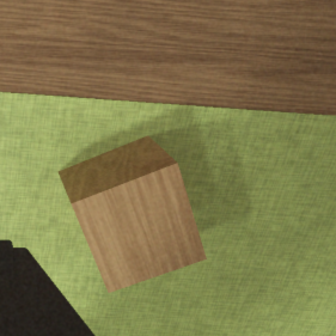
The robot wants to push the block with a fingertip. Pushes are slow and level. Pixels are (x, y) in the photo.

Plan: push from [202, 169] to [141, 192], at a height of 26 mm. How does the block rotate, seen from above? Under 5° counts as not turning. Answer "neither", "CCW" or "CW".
CCW
